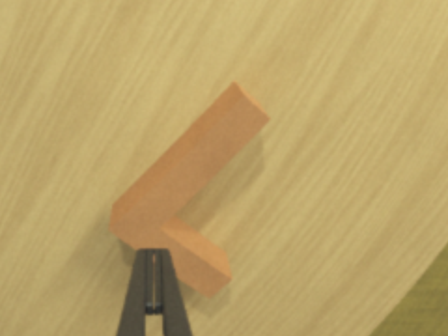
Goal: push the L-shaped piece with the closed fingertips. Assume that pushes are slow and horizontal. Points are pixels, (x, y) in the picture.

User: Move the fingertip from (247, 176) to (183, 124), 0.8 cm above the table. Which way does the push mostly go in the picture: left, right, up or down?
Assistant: left

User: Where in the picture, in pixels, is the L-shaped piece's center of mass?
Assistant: (184, 199)

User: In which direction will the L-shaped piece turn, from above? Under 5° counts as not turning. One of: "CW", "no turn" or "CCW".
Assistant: CCW
